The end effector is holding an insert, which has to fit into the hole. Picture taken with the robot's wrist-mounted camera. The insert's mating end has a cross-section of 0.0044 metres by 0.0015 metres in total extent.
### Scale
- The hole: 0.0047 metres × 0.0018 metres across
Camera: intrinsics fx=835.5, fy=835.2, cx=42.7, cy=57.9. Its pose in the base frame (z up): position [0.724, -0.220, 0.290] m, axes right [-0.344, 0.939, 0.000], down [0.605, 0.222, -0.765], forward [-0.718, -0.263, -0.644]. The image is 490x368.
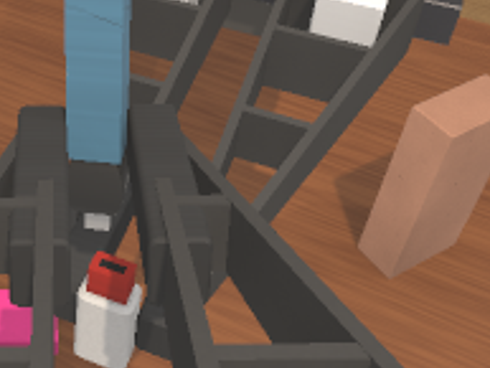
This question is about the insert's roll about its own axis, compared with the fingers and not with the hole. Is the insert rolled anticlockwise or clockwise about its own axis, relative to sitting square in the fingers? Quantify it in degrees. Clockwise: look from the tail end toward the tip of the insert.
Unclear from this view: probably between 23 degrees clockwise and 9 degrees anticlockwise. A closer look or another angle would help.
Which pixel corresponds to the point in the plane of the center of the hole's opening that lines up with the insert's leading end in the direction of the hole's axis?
(96, 246)
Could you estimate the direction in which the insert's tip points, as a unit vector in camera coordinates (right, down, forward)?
[0.02, 0.91, 0.41]
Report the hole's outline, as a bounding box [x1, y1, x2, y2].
[98, 258, 126, 274]
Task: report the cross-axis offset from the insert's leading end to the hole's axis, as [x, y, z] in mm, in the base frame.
[3.4, 4.1, 0.4]
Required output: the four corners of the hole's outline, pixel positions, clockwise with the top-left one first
(102, 258), (126, 267), (123, 274), (98, 265)
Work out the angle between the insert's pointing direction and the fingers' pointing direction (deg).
90
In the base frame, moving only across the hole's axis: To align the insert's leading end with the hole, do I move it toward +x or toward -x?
+x
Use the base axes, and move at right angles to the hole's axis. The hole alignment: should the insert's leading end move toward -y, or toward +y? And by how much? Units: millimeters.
4 mm +y
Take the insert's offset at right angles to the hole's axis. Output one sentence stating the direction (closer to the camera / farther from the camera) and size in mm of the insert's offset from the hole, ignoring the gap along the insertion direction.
The insert is 4 mm farther from the camera.
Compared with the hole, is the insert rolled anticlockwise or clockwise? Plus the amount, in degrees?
Hard to tell from this view: probably between 16 degrees clockwise and 16 degrees anticlockwise. I'd look again from closer, or from another side.
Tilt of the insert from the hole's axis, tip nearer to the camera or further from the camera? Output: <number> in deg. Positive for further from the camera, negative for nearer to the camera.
-10
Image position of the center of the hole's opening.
(112, 266)
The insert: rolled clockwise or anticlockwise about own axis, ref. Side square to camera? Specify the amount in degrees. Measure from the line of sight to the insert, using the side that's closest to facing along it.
Hard to tell from this view: probably between 19 degrees clockwise and 13 degrees anticlockwise. I'd look again from closer, or from another side.
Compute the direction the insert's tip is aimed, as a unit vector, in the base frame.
[0.25, 0.12, -0.96]
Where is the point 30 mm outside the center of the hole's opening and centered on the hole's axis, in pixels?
(126, 136)
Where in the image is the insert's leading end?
(97, 227)
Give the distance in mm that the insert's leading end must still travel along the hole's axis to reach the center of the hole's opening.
5 mm
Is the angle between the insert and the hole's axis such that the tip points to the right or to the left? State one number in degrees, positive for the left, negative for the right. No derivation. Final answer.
-4
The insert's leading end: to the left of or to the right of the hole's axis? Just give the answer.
Left
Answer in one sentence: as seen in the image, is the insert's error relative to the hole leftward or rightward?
Its error is leftward.
